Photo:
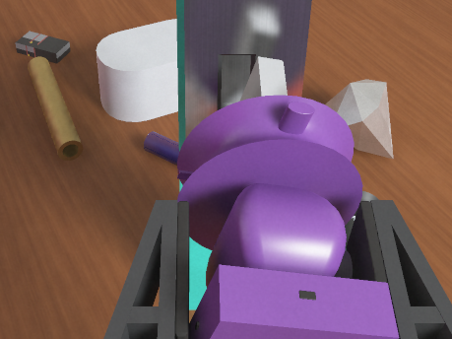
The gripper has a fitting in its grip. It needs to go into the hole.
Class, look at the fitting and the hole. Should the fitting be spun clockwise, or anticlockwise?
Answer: anticlockwise
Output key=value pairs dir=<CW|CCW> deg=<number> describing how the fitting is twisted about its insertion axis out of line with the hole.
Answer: dir=CW deg=13
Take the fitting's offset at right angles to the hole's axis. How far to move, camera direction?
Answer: 4.6 mm away from the camera.
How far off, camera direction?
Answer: 4.6 mm too close to the camera.
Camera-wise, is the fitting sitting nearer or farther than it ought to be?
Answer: nearer
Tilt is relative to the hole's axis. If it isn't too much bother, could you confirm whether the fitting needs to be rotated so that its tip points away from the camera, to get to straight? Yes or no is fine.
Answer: Yes
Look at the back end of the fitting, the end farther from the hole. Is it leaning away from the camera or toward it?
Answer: Away
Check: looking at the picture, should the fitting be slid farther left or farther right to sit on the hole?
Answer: Farther left
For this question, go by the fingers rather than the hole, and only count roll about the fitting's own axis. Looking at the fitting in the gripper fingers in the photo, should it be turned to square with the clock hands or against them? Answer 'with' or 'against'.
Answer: against
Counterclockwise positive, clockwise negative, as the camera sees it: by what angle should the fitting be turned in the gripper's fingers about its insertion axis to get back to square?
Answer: 13°
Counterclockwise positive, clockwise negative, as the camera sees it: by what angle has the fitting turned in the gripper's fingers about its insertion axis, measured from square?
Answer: -13°
